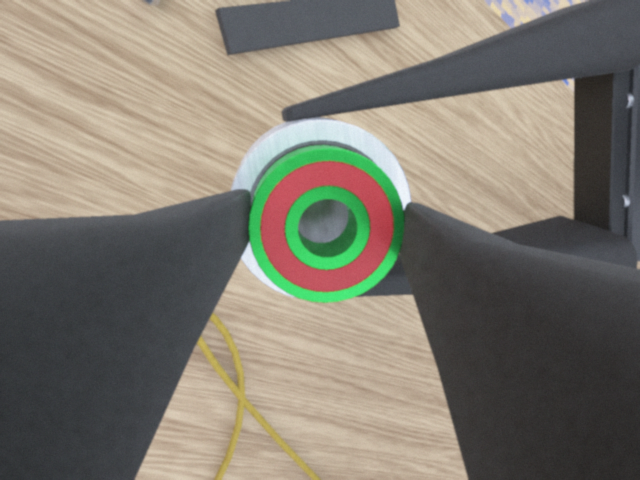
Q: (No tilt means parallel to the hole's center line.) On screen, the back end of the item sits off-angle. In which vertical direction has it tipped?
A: Up
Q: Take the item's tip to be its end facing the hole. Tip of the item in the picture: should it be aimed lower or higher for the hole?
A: higher
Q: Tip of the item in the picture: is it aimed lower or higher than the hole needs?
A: lower
